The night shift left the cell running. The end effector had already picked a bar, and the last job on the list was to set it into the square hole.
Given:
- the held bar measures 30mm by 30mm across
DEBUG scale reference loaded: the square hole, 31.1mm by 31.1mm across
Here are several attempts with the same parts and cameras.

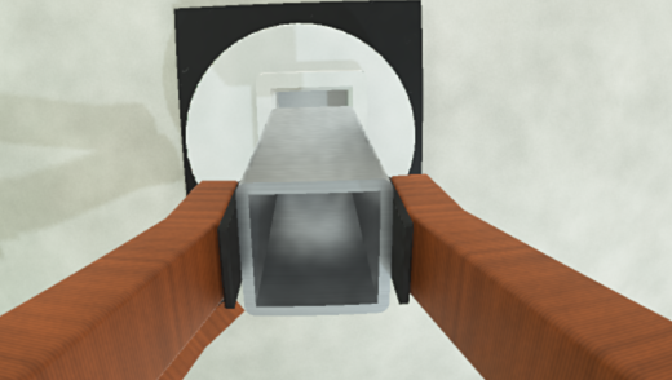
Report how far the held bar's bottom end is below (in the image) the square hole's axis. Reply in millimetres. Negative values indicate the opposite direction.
0
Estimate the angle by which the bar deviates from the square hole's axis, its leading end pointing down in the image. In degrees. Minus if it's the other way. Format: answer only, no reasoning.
0
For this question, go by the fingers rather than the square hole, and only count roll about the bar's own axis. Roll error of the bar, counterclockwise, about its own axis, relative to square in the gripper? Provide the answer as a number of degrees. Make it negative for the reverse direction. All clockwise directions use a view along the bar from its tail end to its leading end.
0
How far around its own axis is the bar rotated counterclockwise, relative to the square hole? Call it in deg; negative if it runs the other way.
0
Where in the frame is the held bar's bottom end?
(313, 148)
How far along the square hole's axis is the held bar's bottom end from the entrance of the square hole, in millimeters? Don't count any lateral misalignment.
Can't tell exactly when looking along the axis: probably 29 to 51 mm. A look from the side would help.

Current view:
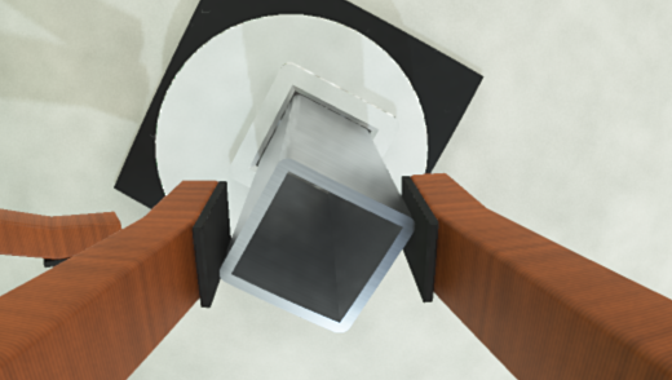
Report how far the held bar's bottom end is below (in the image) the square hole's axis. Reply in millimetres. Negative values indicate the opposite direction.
0
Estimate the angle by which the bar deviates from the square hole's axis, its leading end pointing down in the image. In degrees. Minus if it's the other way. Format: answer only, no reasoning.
0
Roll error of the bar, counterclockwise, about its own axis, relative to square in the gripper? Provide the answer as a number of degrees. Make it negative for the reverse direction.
-29
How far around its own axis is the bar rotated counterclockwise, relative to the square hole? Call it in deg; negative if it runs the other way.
0
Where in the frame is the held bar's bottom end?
(313, 148)
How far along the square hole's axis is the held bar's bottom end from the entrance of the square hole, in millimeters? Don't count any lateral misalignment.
Can't tell exactly when looking along the axis: probably 0 to 12 mm. A look from the side would help.

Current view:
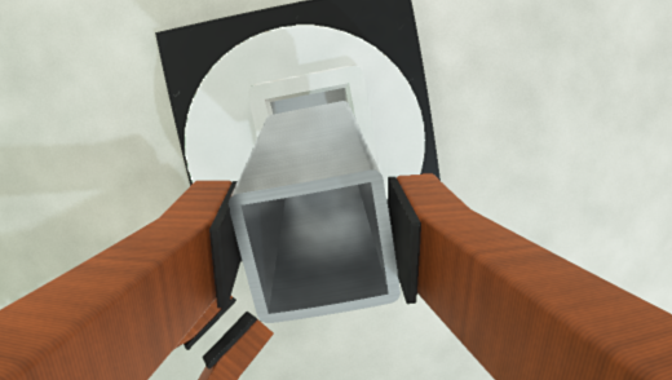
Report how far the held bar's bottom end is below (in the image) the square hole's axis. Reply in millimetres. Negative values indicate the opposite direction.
0
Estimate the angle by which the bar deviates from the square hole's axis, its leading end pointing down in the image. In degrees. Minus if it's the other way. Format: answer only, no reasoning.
0
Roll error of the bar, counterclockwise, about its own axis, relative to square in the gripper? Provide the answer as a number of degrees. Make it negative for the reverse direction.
9
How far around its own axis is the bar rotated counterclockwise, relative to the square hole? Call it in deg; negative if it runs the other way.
0
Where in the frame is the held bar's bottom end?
(314, 148)
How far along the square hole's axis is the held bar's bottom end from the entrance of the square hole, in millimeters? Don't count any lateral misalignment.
Can't tell exactly when looking along the axis: probably 18 to 40 mm. A look from the side would help.

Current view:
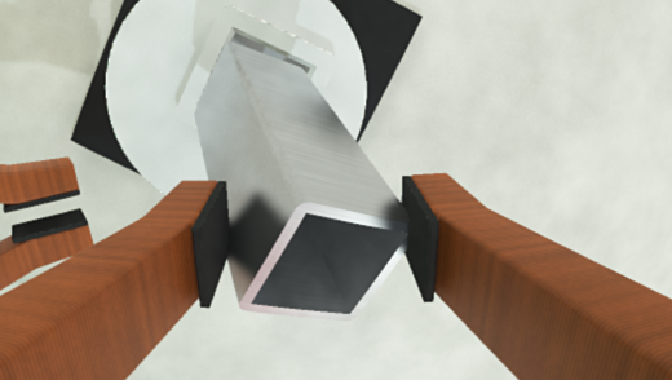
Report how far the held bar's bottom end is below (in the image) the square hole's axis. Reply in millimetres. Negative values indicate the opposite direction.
-2
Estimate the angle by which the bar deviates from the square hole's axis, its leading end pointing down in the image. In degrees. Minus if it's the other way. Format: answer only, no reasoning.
-13
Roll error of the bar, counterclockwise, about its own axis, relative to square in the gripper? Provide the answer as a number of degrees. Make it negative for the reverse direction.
-30
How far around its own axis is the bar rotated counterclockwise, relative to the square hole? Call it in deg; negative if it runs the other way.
1
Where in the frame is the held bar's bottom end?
(249, 93)
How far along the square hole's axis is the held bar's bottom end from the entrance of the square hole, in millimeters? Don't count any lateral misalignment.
Can't tell exactly when looking along the axis: probably 9 to 28 mm. A look from the side would help.

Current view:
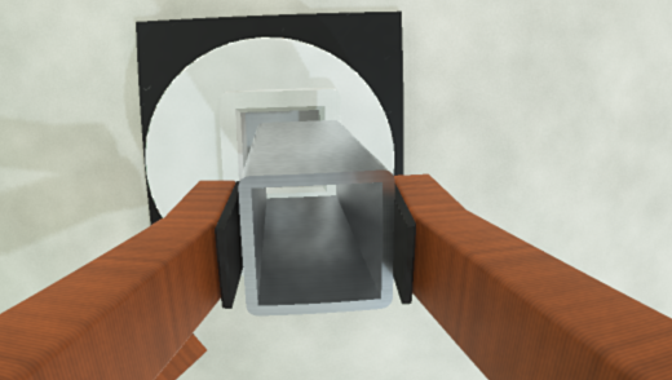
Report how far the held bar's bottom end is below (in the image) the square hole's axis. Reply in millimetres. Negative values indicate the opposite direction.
1
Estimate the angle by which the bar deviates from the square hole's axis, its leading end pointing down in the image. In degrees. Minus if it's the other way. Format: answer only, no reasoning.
3
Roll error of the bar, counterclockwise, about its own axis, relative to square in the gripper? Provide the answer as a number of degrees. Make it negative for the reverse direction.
0
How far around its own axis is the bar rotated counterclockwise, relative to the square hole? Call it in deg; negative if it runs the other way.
0
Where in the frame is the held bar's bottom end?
(300, 163)
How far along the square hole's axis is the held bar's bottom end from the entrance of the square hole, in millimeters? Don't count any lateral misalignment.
Can't tell exactly when looking along the axis: probably 9 to 30 mm. A look from the side would help.

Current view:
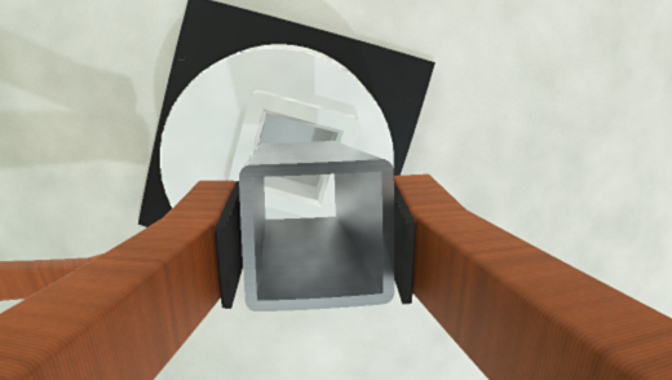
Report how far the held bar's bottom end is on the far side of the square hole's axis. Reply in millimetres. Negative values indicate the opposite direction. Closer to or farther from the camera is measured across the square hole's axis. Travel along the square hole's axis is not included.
0
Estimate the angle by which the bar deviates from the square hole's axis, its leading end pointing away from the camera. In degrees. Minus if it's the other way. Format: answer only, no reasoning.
11
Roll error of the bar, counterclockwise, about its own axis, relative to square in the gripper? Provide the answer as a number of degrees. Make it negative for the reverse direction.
0
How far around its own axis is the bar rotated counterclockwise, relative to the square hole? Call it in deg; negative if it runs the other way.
17
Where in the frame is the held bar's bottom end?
(299, 183)
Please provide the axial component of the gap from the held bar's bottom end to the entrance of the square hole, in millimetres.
31

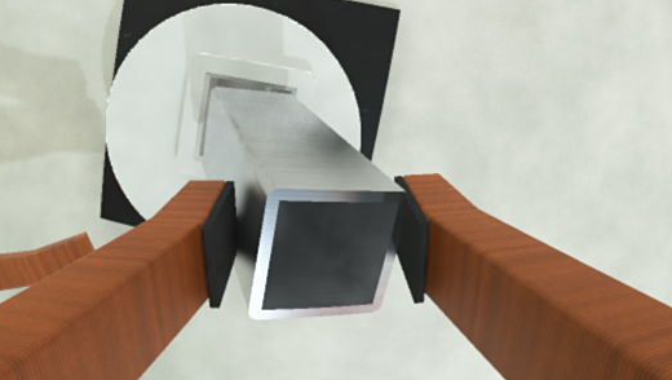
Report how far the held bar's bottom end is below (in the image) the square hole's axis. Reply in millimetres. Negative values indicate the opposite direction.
0
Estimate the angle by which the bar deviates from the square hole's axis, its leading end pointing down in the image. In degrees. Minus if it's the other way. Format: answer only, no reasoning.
-6
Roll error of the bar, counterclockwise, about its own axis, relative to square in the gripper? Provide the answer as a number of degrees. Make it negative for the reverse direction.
-12
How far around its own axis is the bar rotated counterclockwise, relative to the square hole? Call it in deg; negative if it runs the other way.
1
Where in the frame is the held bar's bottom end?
(248, 132)
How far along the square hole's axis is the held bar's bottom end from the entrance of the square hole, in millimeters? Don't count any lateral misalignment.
Can't tell exactly when looking along the axis: probably 5 to 25 mm. A look from the side would help.

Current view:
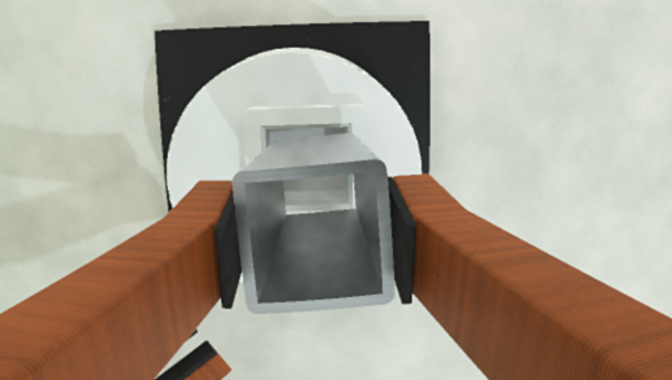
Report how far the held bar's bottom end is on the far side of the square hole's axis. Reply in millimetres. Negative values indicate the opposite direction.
0
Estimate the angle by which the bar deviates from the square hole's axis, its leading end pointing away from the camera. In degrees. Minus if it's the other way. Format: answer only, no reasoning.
9
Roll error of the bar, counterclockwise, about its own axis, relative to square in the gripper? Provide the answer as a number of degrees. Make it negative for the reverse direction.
4
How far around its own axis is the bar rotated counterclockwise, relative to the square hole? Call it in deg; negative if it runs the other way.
4
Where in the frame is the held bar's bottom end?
(318, 177)
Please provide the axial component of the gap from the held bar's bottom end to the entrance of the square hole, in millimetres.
12
